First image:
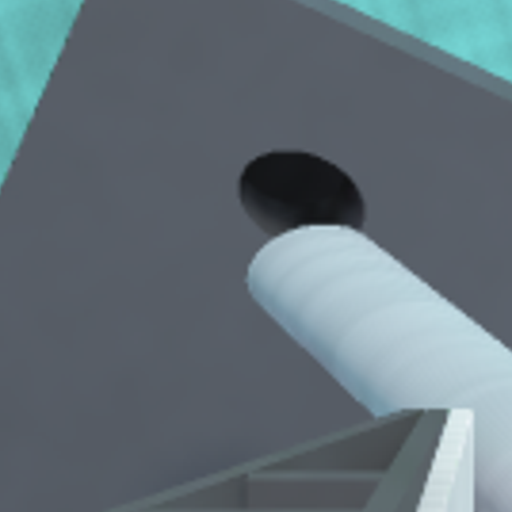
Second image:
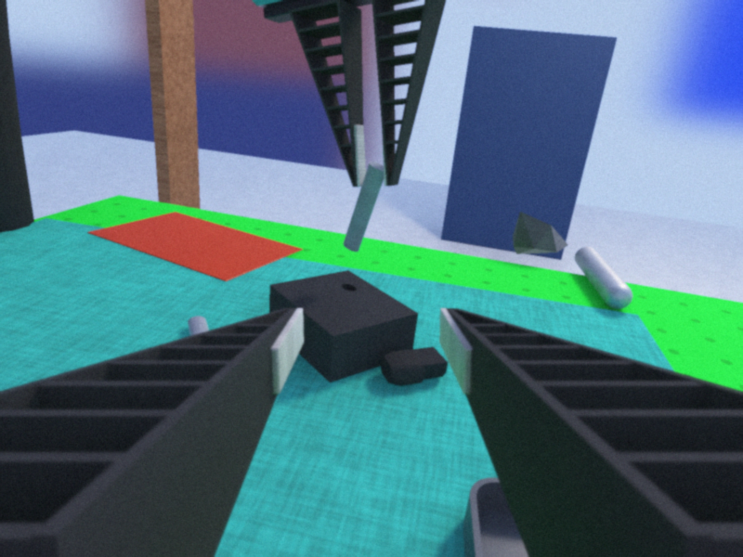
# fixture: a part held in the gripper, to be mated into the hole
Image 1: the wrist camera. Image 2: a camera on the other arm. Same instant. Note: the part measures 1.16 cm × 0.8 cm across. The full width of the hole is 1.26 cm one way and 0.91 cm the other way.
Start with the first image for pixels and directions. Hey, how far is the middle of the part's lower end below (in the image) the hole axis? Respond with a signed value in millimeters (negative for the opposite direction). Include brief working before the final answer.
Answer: Tip at (314, 271), hole at (302, 200)
Gap along the axis ≈ 28.5 mm
Pushed straight in, it lands at (293, 204)
Its miss has a component of 3.6 px toward the bottom of the picture
Scale that way ≈ 10.25 px/mm
Offset = 3.6 / 10.25 = 0.4 mm
=> 0.4
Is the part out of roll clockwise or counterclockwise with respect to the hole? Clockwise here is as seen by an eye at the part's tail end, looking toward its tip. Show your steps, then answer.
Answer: Across its tip, its midline runs from (314, 316) to (314, 225)
Matched to the hole, that would run from (294, 314) to (334, 228)
So it's rolled about 26° counterclockwise
=> counterclockwise
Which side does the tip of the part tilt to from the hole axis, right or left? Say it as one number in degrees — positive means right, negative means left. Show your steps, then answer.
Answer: Tip at (314, 271)
30 mm back along its center line: (467, 405)
If it were straight, that would be at (345, 370)
The difference has a component of 124.3 px right
At about 14.37 px/mm, that's 124.3 / 14.37 = 8.6 mm
Its tail end leans asin(8.6 / 30) = 17° that way, so its tip points left
=> -17
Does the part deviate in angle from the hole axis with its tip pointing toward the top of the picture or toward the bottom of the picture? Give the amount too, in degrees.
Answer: up, 7°
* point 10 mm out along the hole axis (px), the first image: (309, 221)
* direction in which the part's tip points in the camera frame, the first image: [-0.48, -0.32, 0.82]
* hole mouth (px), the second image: (349, 287)
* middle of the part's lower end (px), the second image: (350, 247)
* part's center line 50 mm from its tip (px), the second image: (373, 178)
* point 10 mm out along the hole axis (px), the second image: (350, 273)
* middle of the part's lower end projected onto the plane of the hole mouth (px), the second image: (347, 287)
